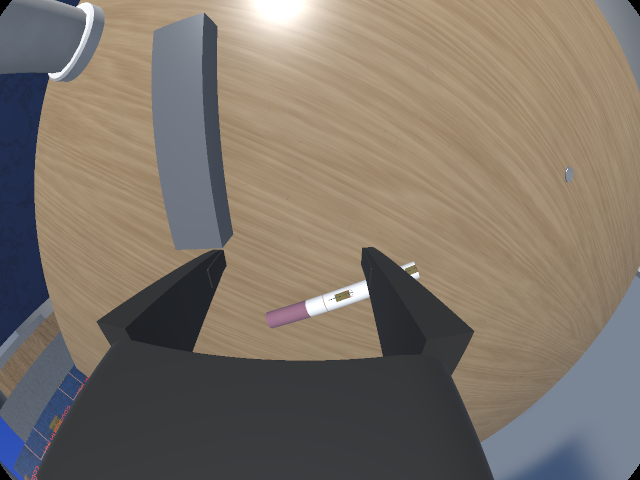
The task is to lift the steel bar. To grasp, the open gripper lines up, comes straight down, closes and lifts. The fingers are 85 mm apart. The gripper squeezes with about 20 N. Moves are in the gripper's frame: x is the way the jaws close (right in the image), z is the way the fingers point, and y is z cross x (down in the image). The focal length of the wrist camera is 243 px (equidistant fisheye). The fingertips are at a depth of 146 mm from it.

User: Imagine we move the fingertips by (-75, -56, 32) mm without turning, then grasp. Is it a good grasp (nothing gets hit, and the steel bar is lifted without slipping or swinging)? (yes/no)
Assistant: no
